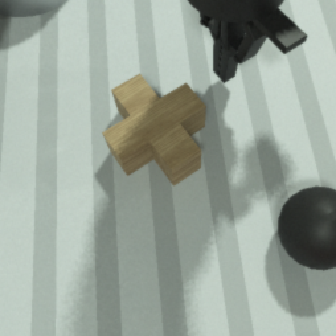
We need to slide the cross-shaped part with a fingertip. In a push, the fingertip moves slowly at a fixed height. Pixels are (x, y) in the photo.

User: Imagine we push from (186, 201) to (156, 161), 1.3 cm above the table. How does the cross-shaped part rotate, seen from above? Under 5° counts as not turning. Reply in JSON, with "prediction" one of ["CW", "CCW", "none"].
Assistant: {"prediction": "CW"}
